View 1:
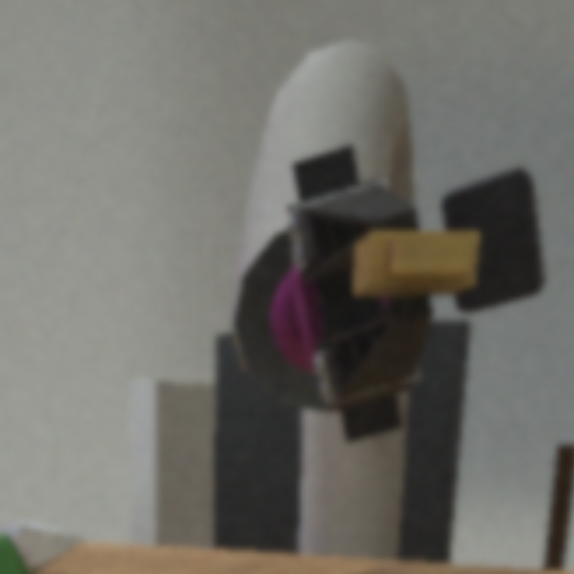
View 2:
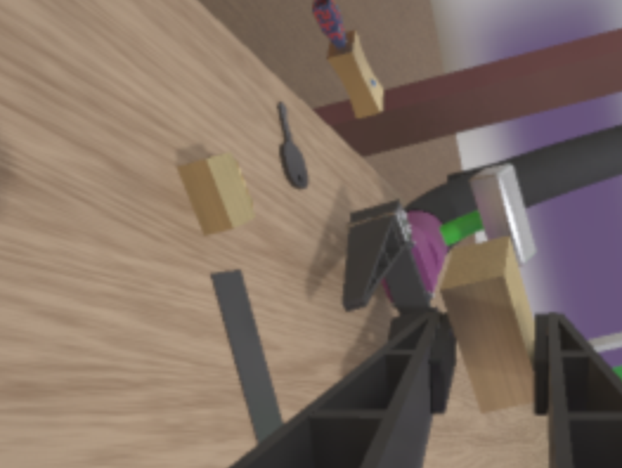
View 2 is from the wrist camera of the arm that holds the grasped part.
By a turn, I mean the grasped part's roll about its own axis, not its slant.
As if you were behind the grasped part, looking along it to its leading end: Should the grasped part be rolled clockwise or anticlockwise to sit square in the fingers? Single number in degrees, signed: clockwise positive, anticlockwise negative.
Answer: 15

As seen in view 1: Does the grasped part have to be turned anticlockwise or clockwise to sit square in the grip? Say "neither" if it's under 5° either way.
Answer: anticlockwise

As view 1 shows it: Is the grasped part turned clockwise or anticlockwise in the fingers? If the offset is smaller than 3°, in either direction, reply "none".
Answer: clockwise

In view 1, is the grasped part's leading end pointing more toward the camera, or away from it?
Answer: toward

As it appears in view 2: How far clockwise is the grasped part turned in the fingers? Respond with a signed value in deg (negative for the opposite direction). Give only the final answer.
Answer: -15
